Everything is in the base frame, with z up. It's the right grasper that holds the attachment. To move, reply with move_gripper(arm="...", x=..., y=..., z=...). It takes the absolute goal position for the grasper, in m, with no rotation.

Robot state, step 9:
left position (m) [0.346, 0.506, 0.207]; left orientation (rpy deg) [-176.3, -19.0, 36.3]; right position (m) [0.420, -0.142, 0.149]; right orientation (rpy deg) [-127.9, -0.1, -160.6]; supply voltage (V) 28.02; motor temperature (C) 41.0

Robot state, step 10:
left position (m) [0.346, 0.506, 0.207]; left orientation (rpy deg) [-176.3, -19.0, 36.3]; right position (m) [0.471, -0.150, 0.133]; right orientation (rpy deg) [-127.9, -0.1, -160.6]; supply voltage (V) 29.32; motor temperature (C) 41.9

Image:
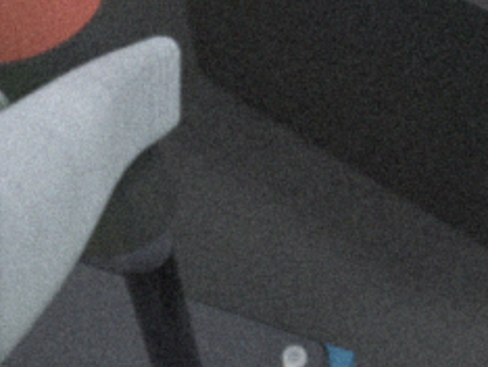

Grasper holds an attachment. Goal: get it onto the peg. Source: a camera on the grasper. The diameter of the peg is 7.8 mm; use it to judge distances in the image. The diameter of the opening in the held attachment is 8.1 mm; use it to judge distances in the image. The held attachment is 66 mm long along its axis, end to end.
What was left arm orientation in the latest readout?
[-176.3, -19.0, 36.3]
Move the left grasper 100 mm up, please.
move_gripper(arm="left", x=0.346, y=0.506, z=0.307)
